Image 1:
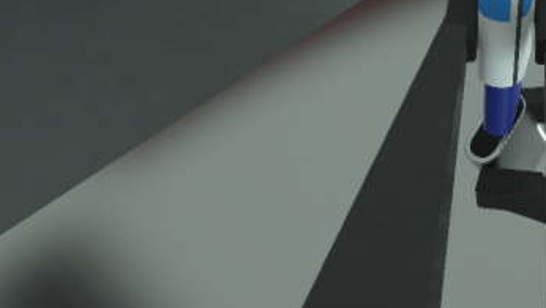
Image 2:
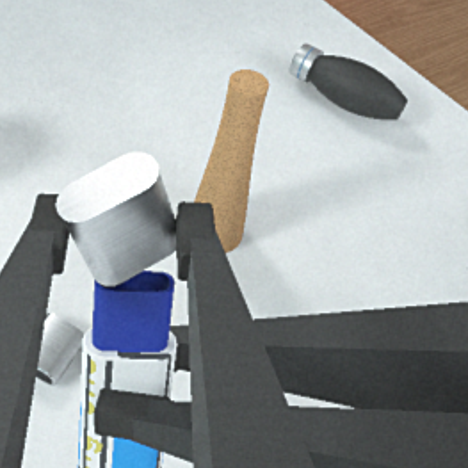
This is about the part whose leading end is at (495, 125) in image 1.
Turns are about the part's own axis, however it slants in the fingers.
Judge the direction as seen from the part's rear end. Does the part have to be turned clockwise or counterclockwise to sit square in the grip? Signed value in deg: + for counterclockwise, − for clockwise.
-26.8

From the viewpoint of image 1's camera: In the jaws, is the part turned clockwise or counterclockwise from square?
Clockwise

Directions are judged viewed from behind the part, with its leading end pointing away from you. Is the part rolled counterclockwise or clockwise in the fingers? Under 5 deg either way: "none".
Counterclockwise

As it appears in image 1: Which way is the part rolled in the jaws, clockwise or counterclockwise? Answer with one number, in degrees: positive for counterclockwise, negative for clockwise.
-26.8
